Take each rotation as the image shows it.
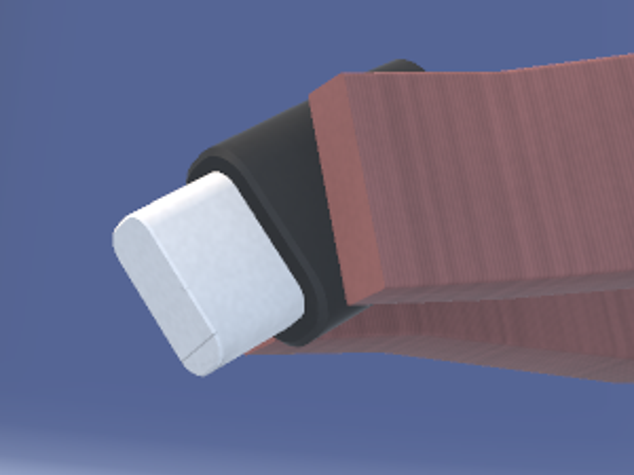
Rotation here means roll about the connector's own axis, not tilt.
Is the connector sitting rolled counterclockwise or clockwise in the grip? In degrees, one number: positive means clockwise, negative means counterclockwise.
-7

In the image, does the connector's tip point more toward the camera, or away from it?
Toward
